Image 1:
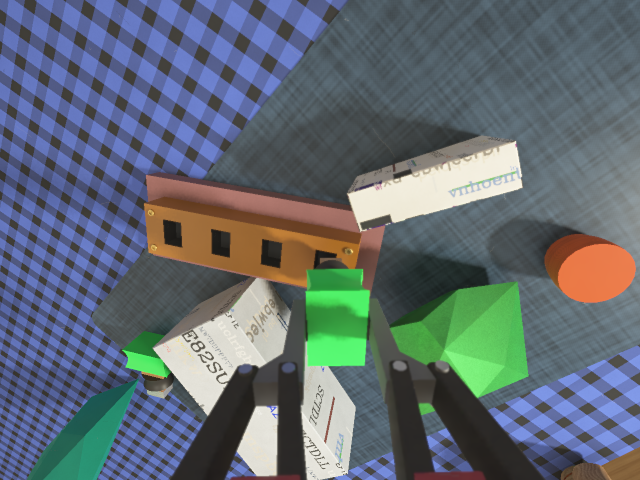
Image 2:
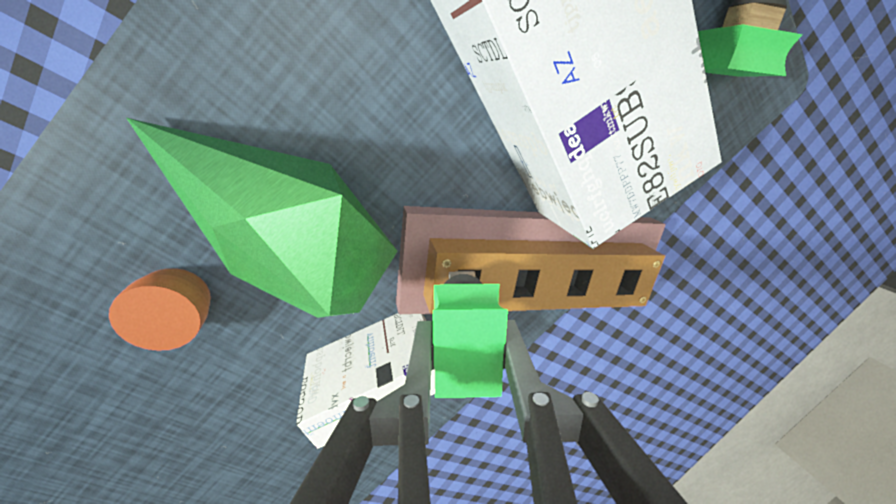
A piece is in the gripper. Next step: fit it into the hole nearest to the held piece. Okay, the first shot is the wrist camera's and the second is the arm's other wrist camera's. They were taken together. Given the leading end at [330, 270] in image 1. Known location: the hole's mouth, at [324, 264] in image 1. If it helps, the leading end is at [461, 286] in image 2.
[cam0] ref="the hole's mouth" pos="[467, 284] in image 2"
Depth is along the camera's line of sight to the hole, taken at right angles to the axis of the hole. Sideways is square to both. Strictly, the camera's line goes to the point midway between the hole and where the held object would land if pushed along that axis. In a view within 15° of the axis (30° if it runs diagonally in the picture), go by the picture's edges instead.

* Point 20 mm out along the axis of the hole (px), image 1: [317, 279]
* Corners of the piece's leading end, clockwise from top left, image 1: [320, 258], [340, 257], [340, 282], [320, 282]
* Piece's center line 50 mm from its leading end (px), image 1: [335, 320]
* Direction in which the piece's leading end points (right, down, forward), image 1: [-0.02, -0.39, 0.92]
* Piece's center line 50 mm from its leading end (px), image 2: [467, 344]
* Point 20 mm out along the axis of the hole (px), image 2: [479, 304]
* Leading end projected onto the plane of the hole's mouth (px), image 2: [459, 282]
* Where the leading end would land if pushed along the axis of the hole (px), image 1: [331, 267]

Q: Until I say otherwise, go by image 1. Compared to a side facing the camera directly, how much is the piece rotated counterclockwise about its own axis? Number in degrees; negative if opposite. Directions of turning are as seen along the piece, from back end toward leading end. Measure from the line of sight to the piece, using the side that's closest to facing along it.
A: -6

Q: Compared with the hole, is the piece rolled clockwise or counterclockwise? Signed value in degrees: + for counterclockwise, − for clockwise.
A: 7

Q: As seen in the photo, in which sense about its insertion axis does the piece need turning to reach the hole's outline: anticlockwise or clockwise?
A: clockwise

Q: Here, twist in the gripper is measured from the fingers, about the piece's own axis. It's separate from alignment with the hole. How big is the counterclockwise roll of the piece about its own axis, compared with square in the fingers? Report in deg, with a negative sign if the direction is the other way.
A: 0

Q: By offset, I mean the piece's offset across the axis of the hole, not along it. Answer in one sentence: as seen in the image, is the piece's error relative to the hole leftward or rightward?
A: Its error is rightward.

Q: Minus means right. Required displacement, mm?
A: 5 mm

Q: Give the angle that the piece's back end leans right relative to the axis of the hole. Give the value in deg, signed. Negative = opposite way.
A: 13

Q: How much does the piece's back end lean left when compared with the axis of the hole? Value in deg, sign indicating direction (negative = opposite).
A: -13
